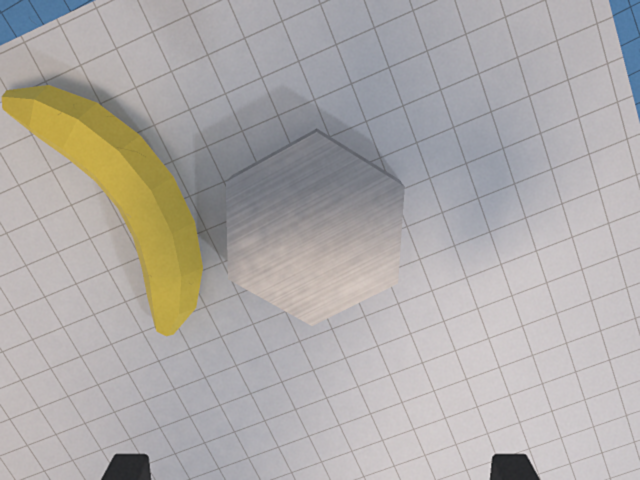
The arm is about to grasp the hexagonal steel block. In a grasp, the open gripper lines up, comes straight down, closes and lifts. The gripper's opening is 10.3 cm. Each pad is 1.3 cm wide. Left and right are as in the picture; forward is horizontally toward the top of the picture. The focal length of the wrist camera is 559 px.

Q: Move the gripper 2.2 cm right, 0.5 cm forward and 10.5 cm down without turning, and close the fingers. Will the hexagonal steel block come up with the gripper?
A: No.

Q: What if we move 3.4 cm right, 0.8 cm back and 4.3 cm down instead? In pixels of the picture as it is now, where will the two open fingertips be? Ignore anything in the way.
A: [274, 414] and [544, 414]

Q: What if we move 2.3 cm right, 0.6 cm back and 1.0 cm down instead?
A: [233, 469] and [549, 469]

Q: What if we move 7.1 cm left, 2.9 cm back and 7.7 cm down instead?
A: [48, 411] and [276, 411]

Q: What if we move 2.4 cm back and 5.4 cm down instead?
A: [194, 433] and [446, 433]
